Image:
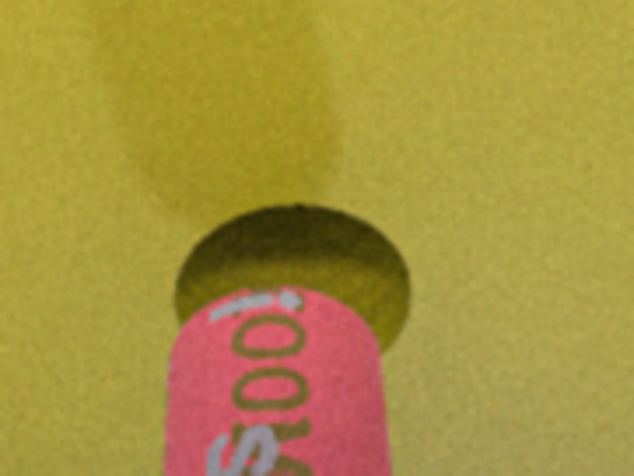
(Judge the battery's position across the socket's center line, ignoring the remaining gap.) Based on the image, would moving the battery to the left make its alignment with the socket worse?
Yes
